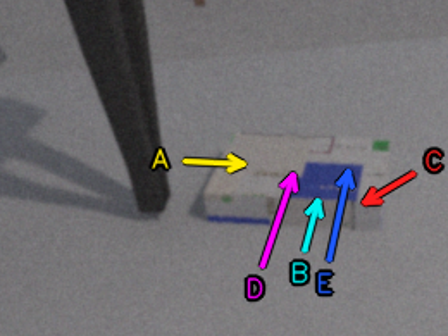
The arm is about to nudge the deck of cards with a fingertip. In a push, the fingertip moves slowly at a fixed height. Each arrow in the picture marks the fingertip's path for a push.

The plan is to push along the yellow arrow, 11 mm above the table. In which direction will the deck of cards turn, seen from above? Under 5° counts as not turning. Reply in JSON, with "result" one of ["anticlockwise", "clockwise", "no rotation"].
{"result": "no rotation"}
